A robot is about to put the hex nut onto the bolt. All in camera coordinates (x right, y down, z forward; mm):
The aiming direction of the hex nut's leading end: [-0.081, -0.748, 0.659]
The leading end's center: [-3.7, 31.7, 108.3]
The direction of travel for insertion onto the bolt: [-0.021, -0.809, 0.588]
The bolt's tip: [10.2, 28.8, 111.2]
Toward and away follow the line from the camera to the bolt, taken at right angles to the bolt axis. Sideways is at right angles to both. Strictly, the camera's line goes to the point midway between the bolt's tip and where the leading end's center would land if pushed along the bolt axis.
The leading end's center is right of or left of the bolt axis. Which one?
Left

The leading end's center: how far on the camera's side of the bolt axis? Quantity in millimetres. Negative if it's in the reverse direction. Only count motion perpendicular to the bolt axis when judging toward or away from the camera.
1.1

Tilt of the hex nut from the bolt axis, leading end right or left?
Left

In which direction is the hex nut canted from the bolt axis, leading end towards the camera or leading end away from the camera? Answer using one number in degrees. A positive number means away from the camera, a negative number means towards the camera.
5.2
